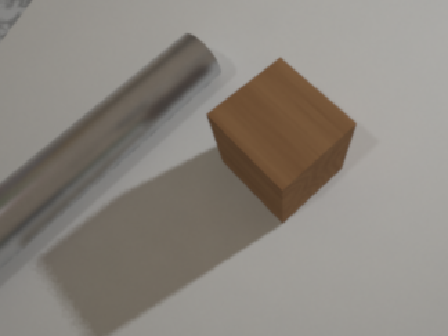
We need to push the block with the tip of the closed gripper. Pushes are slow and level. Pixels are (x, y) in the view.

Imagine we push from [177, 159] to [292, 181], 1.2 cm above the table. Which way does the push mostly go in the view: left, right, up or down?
right

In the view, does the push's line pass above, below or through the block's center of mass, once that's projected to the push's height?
Below it

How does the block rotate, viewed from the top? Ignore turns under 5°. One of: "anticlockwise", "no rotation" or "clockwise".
anticlockwise
